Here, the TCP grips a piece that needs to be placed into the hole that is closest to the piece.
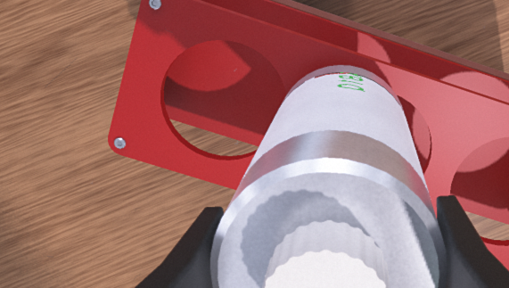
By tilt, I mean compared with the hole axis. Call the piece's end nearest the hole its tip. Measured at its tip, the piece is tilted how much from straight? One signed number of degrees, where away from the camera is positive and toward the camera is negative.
+4.1°
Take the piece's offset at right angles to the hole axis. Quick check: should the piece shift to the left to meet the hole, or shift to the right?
It should shift to the right.
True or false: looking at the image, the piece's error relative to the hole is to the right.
False
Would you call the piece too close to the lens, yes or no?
Yes
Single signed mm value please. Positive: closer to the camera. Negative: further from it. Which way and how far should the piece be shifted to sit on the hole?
-13.6
